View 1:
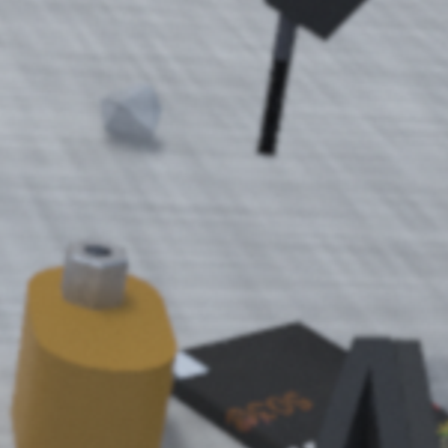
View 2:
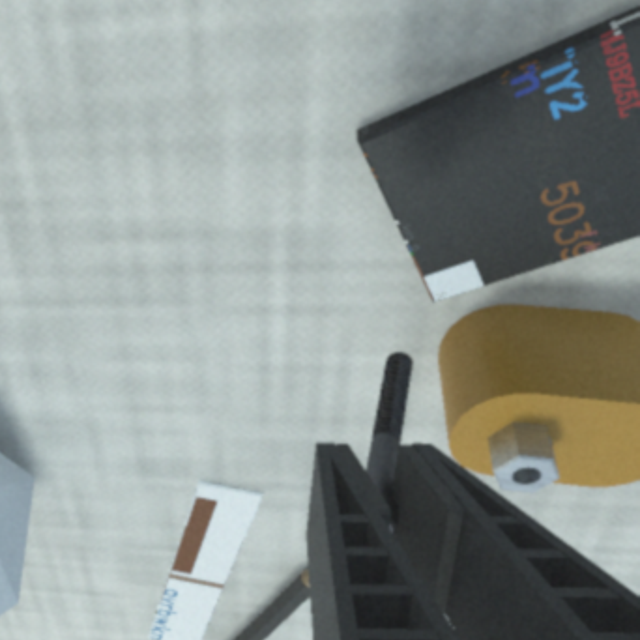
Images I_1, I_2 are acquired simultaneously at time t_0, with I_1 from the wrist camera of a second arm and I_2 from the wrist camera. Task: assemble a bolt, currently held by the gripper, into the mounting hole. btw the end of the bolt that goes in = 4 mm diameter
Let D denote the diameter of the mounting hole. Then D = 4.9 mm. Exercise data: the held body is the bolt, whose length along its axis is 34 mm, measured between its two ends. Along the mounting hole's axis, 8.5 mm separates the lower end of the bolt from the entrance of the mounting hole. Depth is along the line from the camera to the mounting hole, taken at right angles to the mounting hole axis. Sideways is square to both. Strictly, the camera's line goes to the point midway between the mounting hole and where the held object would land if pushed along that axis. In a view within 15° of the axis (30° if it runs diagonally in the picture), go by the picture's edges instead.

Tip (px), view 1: (265, 154)
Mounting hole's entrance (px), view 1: (98, 250)
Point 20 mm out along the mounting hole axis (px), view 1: (114, 139)
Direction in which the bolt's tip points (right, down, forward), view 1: [-0.15, 0.95, 0.26]
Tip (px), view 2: (399, 361)
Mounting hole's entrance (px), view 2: (526, 476)
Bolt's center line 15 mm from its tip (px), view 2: (387, 429)
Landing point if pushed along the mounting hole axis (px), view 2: (396, 324)
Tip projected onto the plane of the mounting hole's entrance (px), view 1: (257, 197)
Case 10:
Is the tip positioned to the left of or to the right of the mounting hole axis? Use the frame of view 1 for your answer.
Right
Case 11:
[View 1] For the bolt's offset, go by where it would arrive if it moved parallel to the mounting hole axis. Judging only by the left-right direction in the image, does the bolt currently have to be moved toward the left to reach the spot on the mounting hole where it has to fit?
Yes
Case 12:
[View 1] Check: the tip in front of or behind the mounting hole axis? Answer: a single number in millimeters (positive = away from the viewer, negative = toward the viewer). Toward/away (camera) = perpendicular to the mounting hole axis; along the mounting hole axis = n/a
36.4
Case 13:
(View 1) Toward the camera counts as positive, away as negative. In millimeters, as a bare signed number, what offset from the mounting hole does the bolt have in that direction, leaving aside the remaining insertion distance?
-36.4
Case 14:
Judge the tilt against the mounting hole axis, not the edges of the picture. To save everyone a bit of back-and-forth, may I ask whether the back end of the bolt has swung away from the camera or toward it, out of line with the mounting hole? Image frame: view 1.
Away
